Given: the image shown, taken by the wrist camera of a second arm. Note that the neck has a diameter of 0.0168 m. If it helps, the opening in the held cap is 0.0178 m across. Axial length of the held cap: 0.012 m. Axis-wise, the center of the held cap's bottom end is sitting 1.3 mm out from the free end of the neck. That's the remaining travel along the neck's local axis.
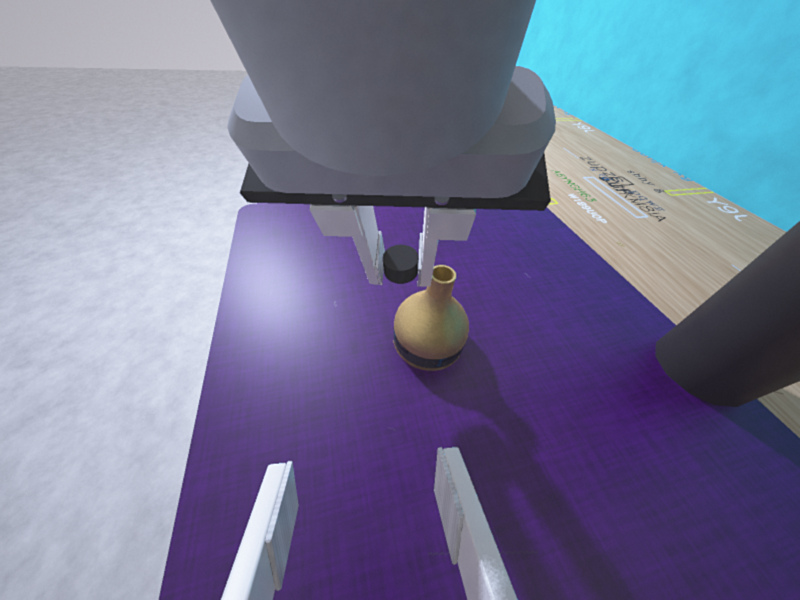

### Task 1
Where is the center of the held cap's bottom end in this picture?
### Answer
(401,271)
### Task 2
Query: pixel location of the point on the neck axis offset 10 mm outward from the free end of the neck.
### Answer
(445,261)
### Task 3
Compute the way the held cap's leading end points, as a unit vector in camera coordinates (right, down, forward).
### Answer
[0.03, 0.59, 0.81]
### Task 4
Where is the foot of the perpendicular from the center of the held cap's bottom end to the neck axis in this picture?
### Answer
(443,272)
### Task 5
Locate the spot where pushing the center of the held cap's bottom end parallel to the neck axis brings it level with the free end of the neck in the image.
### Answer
(401,272)
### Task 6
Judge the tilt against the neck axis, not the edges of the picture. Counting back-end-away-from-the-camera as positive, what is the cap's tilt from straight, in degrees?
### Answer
-5.3 degrees
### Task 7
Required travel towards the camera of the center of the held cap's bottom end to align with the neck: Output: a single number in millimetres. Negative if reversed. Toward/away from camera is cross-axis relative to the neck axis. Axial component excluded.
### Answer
-4.5
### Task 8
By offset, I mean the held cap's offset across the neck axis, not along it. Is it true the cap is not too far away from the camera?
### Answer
Yes
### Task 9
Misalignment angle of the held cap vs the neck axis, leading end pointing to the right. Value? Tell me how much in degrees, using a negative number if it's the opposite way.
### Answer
3.9
